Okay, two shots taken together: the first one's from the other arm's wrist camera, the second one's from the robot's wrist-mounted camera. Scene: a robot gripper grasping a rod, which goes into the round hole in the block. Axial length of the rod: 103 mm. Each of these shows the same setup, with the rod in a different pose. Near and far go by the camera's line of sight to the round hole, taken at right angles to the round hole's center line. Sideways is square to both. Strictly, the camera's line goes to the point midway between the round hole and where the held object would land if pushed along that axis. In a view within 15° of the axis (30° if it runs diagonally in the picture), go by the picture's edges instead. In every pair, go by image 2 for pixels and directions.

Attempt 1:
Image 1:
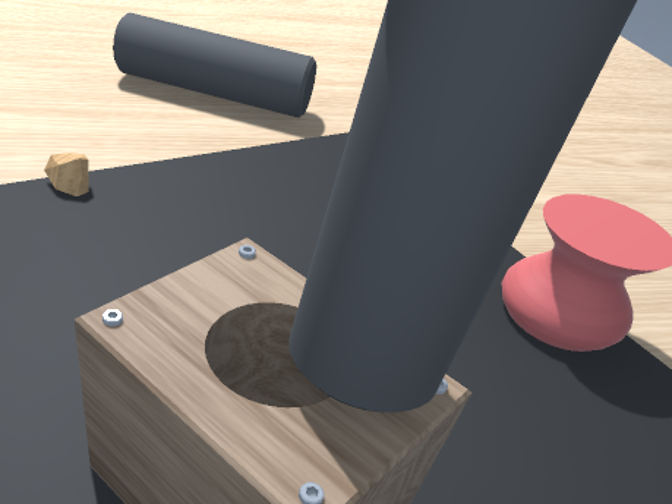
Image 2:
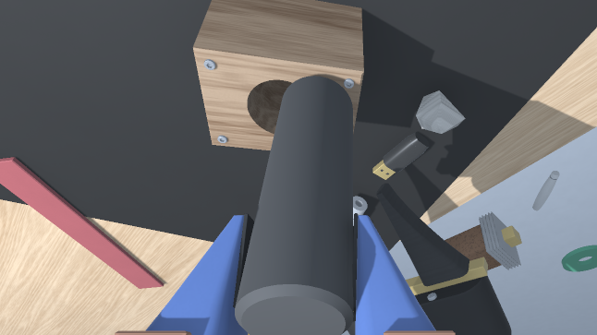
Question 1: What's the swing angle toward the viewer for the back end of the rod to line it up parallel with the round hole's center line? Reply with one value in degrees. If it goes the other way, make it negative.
-7

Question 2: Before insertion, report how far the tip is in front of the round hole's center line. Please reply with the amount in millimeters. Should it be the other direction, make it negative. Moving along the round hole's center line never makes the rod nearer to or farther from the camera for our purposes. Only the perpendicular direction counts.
+8
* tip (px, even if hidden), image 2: (317, 107)
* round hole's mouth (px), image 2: (282, 109)
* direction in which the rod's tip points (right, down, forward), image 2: [-0.05, -0.74, 0.67]

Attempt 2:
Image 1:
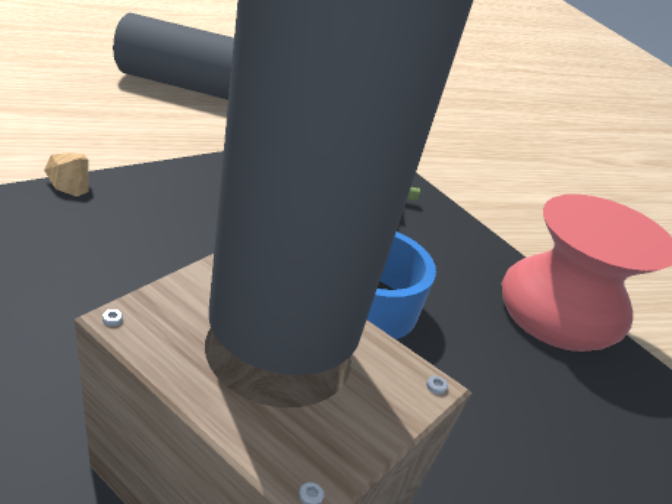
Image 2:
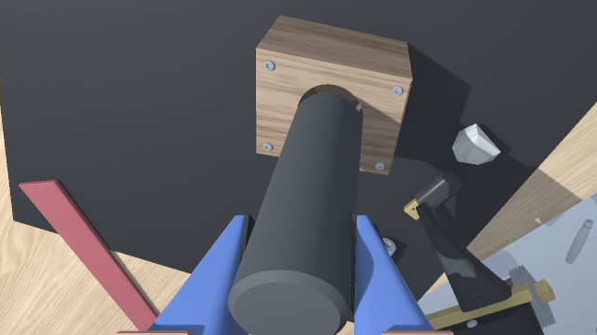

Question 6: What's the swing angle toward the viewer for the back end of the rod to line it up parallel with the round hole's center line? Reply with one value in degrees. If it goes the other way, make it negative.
0

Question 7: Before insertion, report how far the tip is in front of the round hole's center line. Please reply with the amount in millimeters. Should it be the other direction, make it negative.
0
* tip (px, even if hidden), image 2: (328, 123)
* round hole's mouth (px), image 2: (330, 117)
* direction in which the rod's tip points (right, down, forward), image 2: [0.00, -0.66, 0.75]

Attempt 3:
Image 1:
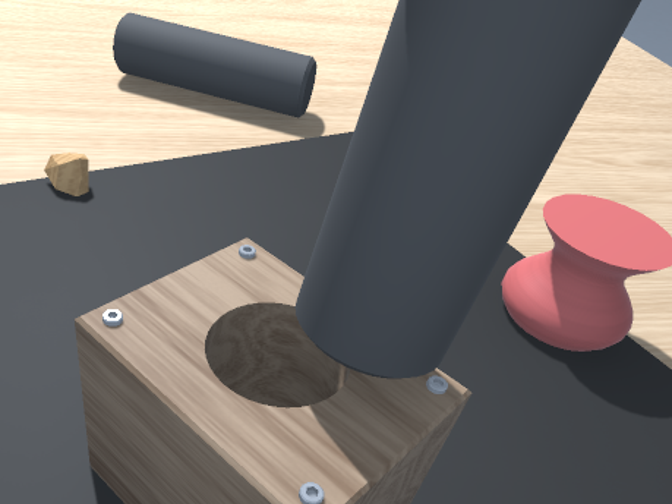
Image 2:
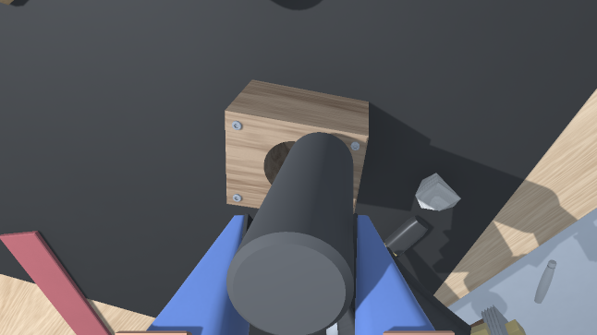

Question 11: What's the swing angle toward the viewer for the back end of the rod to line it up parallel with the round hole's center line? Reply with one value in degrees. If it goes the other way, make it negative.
-9

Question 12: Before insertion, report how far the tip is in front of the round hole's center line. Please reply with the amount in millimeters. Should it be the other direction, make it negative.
+12
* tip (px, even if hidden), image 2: (321, 163)
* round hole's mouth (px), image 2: (294, 170)
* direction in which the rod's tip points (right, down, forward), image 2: [-0.06, -0.44, 0.90]

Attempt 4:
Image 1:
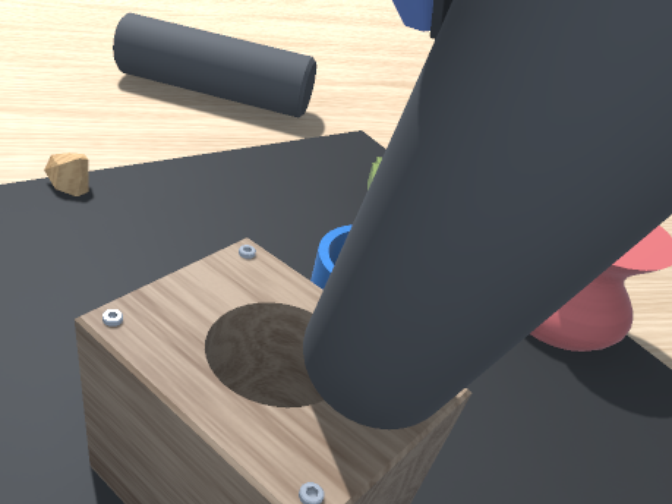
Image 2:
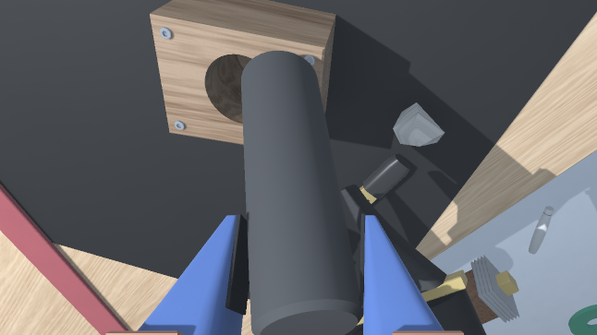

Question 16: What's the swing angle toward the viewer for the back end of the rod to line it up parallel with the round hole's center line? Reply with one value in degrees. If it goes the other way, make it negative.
+6

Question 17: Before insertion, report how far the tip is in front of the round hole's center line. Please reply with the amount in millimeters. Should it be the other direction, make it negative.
+16
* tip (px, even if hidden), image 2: (280, 81)
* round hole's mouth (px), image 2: (241, 91)
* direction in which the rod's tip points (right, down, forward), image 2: [-0.21, -0.83, 0.52]

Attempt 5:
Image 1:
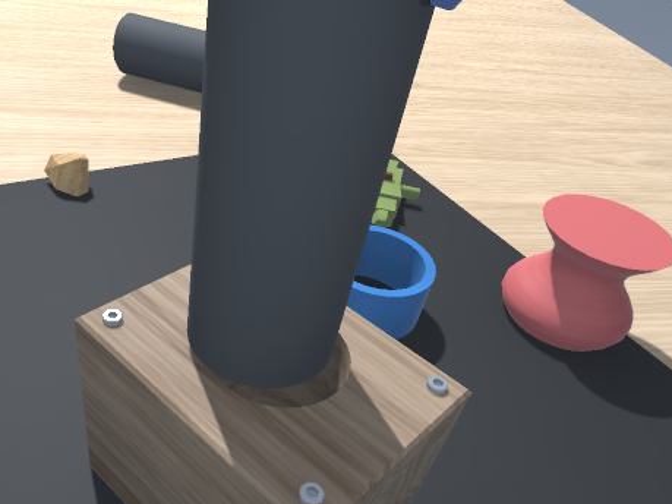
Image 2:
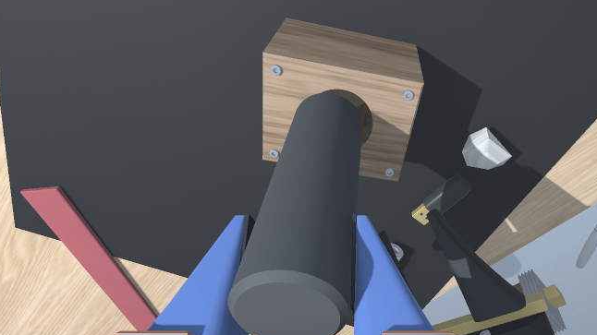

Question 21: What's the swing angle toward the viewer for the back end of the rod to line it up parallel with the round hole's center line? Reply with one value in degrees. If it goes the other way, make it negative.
0

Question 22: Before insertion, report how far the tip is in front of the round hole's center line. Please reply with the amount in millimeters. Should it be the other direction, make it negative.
-2
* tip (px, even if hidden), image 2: (328, 123)
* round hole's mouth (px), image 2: (338, 122)
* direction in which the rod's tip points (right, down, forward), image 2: [0.00, -0.66, 0.75]
